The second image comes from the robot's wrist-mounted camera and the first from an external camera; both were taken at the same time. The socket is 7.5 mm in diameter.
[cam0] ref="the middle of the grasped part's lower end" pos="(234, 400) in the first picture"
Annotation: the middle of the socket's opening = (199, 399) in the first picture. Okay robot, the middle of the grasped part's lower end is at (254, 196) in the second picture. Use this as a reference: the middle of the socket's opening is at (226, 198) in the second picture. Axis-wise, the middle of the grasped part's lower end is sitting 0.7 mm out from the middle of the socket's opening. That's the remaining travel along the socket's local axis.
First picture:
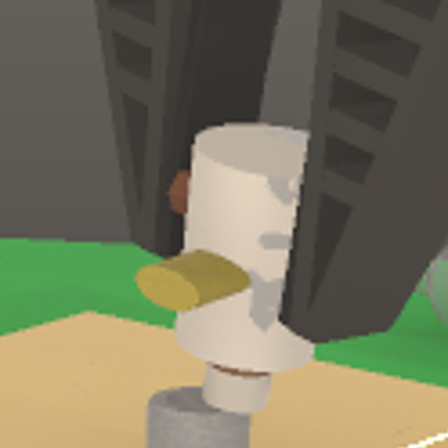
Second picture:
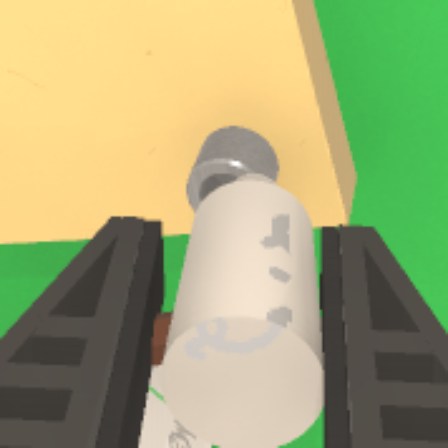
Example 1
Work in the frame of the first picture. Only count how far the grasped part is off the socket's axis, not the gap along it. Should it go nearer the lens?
No
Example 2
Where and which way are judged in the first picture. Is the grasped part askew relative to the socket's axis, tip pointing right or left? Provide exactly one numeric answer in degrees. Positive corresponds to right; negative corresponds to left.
-6.1
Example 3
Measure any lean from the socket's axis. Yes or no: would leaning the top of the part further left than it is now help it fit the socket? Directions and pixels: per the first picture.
yes
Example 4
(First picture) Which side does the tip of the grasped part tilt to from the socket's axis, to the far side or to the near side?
far side
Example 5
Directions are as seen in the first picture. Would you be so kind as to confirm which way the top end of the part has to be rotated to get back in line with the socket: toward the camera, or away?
Away
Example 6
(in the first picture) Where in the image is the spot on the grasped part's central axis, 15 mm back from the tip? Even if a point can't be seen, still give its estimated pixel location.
(255, 272)
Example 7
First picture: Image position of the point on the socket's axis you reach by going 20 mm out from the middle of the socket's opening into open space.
(206, 222)
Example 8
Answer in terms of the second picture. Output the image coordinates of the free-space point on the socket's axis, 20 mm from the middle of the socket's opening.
(184, 313)
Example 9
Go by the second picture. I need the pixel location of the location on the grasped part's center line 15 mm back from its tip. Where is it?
(249, 282)
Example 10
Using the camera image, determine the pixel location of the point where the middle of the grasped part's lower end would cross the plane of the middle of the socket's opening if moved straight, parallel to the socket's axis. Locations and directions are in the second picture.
(255, 192)
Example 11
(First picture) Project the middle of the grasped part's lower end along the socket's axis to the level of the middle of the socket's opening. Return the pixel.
(234, 406)
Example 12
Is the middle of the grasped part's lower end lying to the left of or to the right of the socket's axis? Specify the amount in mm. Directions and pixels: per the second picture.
right, 3.4 mm
